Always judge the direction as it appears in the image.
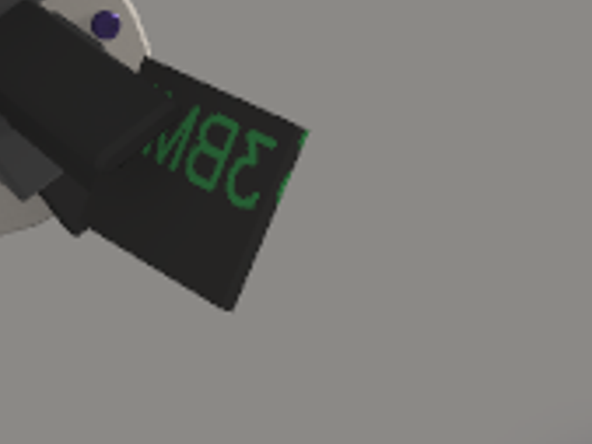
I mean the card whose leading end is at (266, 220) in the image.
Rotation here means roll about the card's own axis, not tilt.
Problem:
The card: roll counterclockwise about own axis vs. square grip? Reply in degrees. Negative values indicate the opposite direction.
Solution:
30
